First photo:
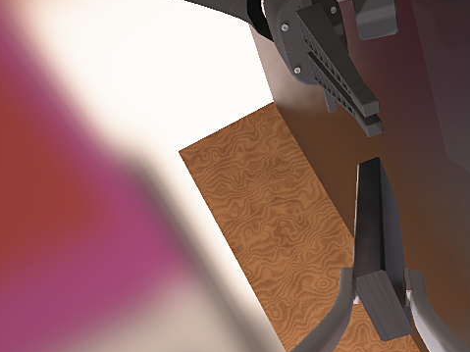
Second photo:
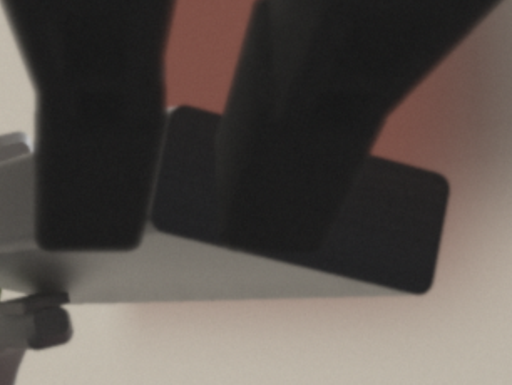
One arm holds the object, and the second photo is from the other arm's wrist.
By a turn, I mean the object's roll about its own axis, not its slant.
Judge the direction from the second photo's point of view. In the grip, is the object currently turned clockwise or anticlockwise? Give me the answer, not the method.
Clockwise
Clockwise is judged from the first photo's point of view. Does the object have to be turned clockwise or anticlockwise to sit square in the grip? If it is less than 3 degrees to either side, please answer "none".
Clockwise
